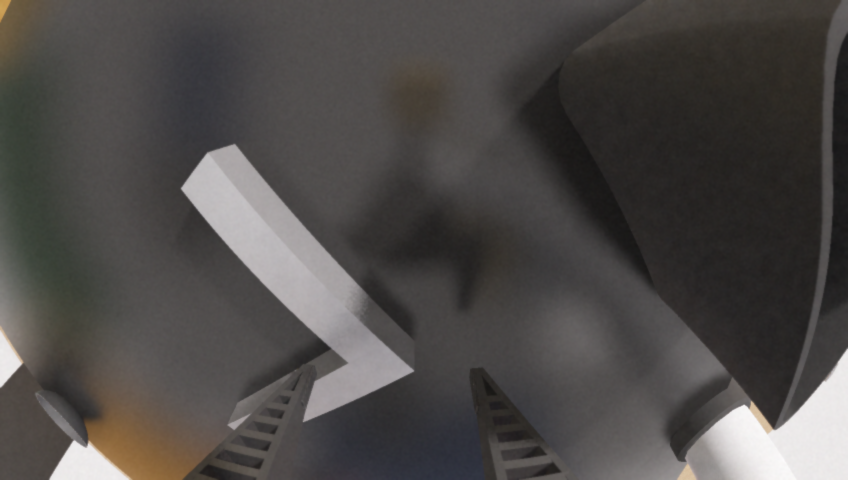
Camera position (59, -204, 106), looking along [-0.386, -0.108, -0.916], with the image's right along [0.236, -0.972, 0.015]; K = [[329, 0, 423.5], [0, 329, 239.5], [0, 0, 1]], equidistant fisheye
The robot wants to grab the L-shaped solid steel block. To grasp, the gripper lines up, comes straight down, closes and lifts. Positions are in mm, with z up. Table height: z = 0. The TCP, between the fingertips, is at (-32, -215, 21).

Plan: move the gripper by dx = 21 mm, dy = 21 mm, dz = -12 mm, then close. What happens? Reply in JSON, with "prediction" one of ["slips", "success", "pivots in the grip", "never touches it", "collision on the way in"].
{"prediction": "pivots in the grip"}
